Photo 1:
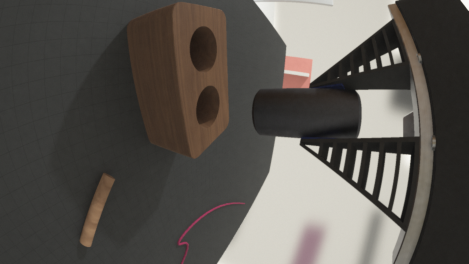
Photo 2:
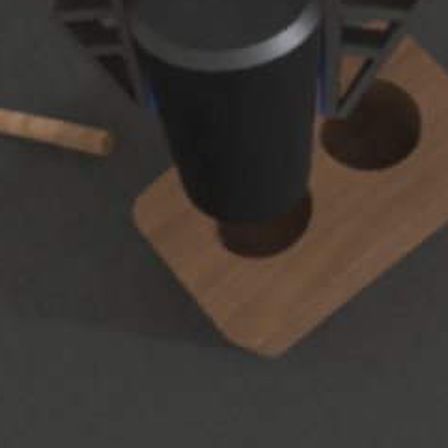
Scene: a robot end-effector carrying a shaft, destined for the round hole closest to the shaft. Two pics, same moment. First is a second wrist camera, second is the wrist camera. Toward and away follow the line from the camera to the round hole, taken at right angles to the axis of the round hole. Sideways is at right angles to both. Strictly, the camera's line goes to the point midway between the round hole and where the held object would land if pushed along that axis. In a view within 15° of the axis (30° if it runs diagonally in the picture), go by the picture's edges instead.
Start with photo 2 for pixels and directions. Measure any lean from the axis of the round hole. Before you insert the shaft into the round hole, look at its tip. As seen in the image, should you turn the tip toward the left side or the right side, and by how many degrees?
The right side, 9 degrees
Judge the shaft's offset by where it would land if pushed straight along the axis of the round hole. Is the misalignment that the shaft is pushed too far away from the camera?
No
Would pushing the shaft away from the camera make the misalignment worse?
No
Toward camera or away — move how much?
2.8 mm away from the camera.
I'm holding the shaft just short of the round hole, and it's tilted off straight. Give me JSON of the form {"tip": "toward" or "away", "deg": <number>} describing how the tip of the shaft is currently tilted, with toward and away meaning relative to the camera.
{"tip": "toward", "deg": 4}
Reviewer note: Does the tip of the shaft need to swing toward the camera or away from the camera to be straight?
The tip needs to swing 4° away from the camera.
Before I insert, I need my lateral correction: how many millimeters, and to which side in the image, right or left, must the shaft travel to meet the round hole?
1.4 mm, left
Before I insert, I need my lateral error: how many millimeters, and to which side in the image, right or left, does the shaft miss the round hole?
1.4 mm, right
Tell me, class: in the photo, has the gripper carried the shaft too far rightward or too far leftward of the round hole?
It has carried it too far rightward.
